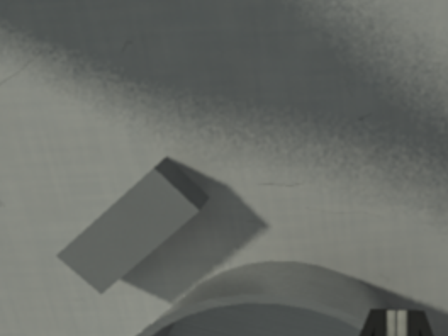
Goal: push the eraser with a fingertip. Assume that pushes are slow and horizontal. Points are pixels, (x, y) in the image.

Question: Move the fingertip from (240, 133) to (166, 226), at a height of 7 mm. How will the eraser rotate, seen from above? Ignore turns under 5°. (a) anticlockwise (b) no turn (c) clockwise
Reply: c
